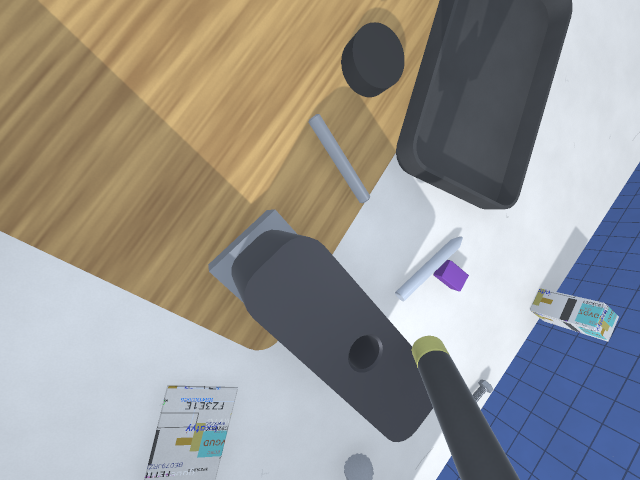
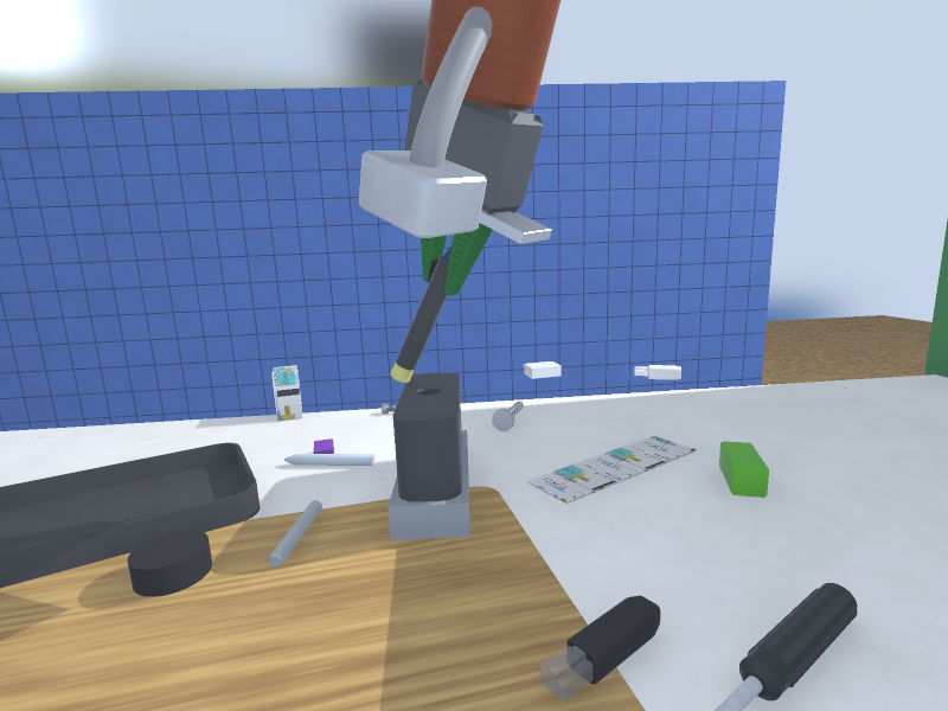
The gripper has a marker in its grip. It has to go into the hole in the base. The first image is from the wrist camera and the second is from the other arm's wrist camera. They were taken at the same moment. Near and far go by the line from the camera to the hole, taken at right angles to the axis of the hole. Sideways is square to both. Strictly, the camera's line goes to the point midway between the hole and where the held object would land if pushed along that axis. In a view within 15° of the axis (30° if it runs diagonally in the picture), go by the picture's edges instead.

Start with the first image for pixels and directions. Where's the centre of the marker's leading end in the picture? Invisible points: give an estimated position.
(427, 347)

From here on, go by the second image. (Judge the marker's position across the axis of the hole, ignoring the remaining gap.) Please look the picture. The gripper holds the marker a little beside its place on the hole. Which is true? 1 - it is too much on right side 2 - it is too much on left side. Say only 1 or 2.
2

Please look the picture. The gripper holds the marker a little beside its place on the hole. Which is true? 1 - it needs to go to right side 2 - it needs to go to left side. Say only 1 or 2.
1

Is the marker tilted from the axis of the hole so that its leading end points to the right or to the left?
Left

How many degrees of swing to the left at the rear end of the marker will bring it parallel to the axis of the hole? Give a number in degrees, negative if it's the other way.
+25

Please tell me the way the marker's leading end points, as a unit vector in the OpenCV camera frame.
[-0.41, 0.86, 0.29]

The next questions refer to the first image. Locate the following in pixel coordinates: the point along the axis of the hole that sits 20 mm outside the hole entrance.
(396, 379)

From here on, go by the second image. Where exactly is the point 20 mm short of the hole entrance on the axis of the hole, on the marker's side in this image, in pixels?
(426, 360)

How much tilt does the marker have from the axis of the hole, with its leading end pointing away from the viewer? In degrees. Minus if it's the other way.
+10

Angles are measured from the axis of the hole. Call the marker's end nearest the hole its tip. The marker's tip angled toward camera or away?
away

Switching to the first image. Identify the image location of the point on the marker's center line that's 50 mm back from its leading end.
(485, 471)

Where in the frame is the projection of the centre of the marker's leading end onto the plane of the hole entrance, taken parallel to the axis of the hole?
(419, 343)

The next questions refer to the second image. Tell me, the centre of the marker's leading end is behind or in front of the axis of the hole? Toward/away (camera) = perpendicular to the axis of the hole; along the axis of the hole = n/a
Behind

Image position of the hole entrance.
(428, 391)

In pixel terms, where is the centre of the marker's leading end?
(399, 378)

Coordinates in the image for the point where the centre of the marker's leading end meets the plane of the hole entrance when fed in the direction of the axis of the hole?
(400, 385)

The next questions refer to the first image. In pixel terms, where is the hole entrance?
(365, 353)

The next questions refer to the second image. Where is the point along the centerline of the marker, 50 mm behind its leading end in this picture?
(428, 310)

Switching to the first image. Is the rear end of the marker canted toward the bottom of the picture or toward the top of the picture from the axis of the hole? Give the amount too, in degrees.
Down, 25°
